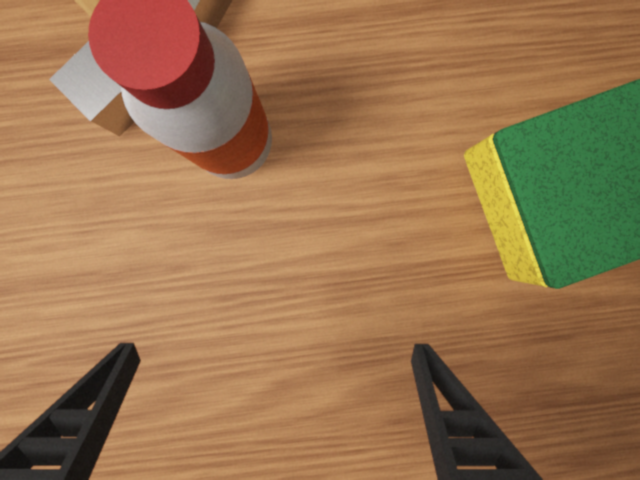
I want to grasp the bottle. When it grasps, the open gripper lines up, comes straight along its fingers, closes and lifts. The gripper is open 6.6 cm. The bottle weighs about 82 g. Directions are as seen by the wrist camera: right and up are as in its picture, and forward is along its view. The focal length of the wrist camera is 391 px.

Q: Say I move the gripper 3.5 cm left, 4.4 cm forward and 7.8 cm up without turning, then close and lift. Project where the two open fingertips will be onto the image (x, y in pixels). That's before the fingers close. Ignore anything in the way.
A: [96, 94] and [283, 96]

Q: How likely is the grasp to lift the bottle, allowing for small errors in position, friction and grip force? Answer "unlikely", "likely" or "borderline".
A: likely

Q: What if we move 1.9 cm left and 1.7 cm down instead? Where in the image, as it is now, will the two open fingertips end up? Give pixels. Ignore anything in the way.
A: [59, 424] and [334, 424]

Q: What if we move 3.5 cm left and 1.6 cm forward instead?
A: [39, 335] and [274, 336]
